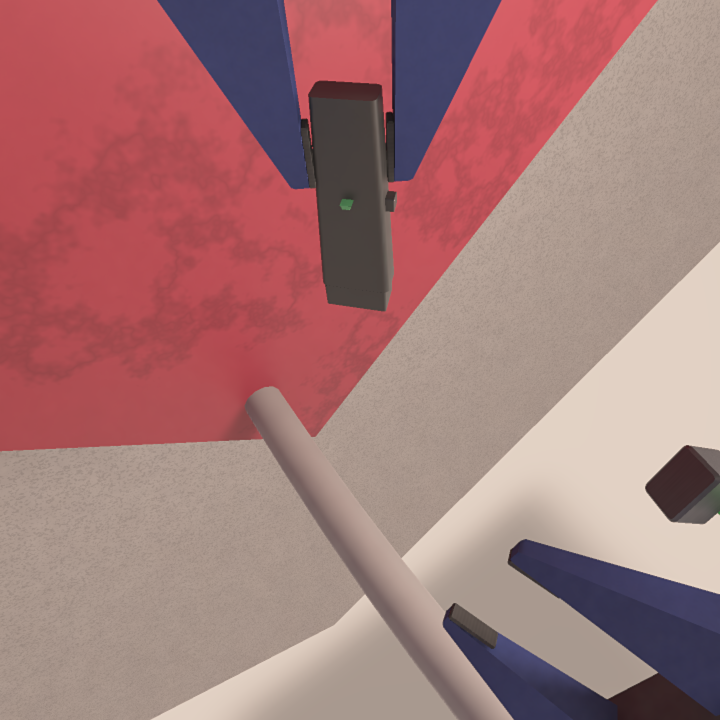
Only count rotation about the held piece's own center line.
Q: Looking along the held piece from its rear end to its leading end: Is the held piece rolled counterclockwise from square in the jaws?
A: No
